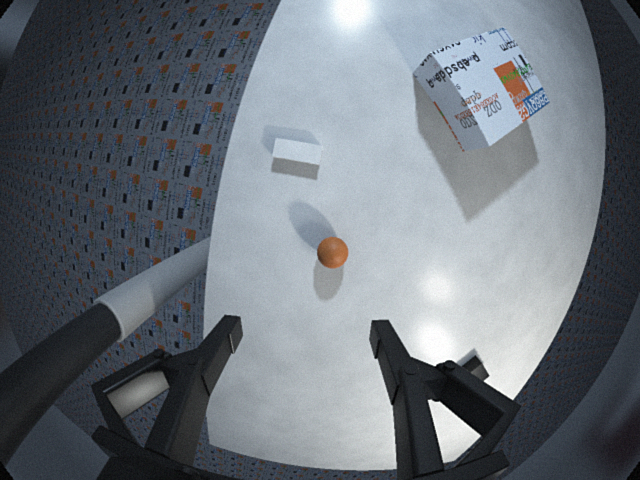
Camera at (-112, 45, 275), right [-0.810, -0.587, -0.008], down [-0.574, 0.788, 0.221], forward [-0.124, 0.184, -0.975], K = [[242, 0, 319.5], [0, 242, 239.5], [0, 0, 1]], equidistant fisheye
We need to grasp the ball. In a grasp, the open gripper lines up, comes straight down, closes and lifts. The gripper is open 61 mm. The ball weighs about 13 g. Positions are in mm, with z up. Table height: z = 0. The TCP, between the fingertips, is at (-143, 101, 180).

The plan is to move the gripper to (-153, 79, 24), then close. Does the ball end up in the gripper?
No.

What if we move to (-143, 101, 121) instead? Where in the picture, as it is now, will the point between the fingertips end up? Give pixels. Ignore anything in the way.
(310, 281)

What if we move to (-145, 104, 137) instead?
(309, 295)

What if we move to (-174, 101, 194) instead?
(358, 377)
